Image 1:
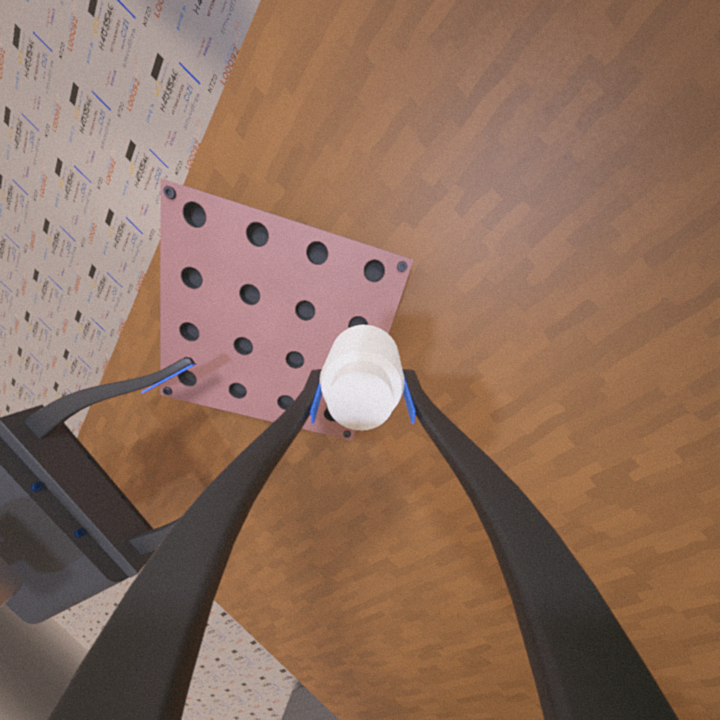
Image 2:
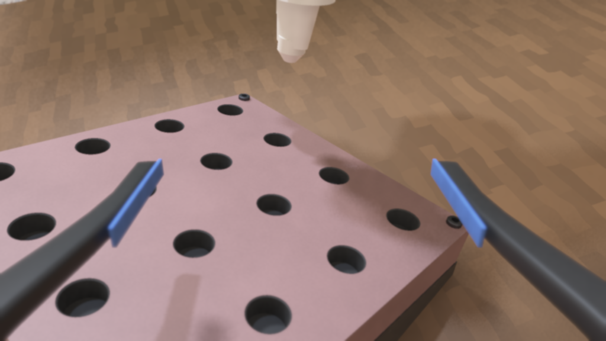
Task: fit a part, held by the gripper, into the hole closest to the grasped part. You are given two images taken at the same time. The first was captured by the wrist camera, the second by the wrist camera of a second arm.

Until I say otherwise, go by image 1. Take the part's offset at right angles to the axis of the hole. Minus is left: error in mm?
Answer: 4.9 mm
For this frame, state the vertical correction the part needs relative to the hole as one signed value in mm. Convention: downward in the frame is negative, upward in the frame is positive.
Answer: -2.0 mm
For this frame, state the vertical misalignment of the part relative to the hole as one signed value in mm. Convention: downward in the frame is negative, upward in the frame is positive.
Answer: +2.0 mm
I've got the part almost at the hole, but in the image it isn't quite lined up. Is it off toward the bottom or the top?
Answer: top
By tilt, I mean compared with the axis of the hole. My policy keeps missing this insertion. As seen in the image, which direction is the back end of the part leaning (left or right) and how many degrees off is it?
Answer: Left, 2.4 degrees
